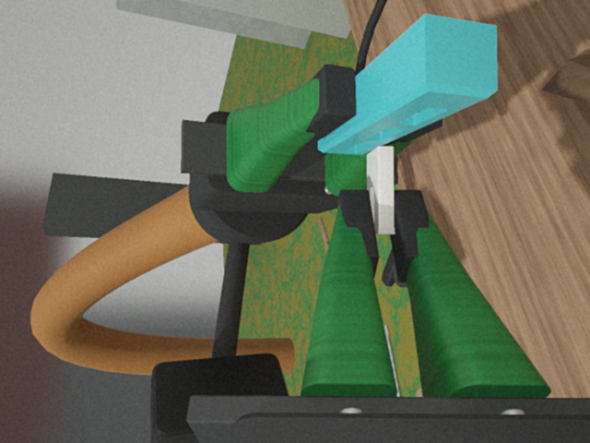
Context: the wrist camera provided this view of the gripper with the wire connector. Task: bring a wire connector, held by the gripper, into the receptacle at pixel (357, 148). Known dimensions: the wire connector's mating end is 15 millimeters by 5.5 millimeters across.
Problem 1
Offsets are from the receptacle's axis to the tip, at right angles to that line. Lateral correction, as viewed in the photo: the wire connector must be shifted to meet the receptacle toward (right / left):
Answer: Left
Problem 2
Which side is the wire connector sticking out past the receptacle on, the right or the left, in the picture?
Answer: right
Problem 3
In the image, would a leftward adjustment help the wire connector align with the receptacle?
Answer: Yes
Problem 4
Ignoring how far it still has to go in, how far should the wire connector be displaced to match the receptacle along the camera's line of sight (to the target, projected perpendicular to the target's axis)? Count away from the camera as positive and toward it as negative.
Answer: -4 mm
